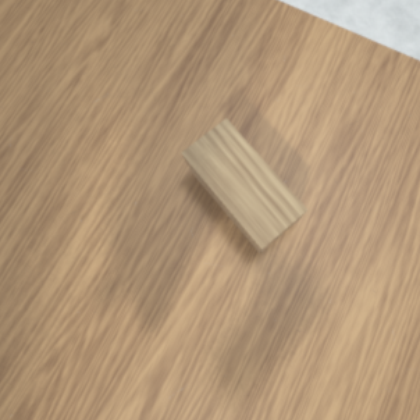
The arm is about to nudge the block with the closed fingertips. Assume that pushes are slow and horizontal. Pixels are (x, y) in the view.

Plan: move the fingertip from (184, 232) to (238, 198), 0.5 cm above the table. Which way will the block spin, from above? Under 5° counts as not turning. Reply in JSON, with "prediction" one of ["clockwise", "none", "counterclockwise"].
{"prediction": "none"}
